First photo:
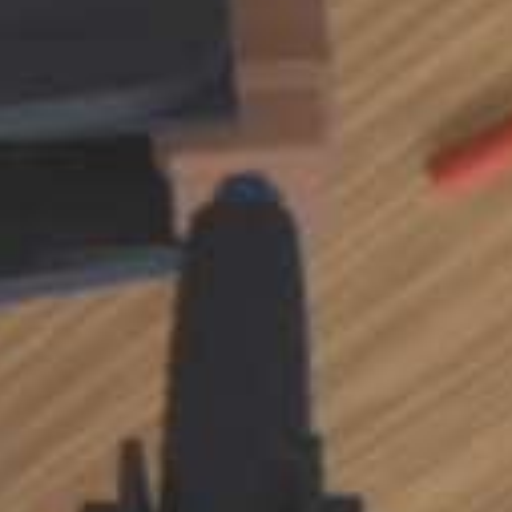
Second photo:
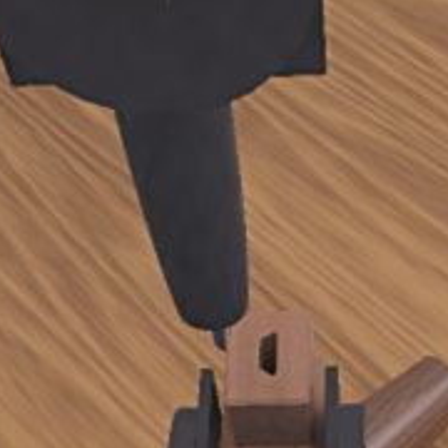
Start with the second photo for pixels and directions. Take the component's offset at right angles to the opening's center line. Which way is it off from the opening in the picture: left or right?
Left
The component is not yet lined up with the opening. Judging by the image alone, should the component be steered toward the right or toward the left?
Toward the right
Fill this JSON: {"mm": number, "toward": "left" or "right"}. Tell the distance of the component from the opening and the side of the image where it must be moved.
{"mm": 4.5, "toward": "right"}
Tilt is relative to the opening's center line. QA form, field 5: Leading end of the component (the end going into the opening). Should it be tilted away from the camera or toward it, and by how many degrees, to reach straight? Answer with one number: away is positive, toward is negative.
-5°
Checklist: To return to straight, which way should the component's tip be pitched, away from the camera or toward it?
The tip should be pitched 5° toward the camera.
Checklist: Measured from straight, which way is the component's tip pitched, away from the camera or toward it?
The tip is pitched 5° away from the camera.
